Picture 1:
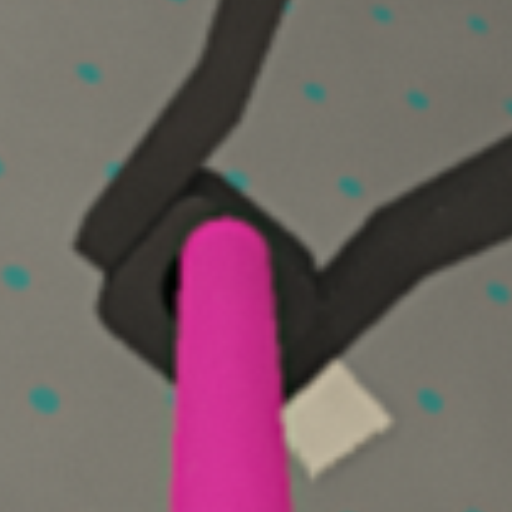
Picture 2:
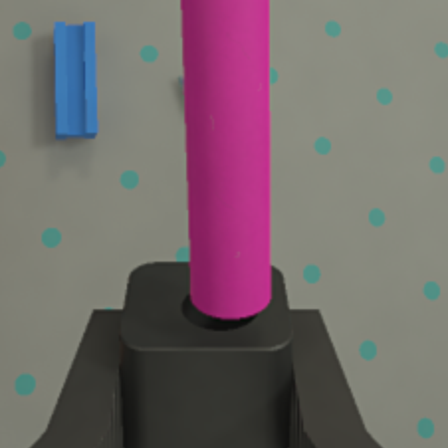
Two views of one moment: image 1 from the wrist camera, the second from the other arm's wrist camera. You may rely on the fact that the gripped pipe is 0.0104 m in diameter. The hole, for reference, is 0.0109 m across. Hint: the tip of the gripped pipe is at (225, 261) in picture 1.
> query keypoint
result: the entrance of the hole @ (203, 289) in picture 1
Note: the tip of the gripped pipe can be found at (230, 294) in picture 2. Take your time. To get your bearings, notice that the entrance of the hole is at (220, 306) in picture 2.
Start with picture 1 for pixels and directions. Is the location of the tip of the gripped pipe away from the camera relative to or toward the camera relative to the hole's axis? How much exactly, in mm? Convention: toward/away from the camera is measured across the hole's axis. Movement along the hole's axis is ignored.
toward, 5 mm
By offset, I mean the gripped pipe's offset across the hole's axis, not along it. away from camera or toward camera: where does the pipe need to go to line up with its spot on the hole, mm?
away from camera, 5 mm
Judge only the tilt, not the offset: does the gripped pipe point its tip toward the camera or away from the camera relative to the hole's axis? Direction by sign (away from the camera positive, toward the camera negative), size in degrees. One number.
-1.2
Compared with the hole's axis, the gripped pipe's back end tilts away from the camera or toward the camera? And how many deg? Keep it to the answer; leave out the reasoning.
away, 1.2°
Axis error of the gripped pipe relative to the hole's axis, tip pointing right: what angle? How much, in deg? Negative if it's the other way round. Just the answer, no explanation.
-0.9
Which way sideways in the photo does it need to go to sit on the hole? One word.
left
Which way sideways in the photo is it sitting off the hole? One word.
right
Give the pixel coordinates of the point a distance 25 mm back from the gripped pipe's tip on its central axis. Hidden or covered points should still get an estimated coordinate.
(227, 329)
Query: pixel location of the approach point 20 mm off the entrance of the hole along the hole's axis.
(200, 339)
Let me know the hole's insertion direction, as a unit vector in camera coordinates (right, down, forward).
[0.00, -0.18, 0.98]
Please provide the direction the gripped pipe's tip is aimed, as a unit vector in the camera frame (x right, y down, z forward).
[-0.01, -0.20, 0.98]
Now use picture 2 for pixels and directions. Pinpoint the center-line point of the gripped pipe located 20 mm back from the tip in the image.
(228, 152)
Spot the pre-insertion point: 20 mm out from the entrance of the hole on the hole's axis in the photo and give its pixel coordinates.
(220, 175)
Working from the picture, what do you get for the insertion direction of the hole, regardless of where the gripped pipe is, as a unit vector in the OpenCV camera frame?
[0.00, 0.96, 0.28]
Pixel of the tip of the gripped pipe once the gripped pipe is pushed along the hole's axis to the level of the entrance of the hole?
(230, 332)
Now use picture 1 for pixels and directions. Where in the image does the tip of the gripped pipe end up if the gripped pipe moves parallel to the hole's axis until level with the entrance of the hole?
(226, 249)
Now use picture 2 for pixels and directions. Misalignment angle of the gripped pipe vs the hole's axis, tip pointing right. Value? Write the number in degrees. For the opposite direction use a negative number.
1.5
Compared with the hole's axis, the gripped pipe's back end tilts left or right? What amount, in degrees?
left, 1.5°
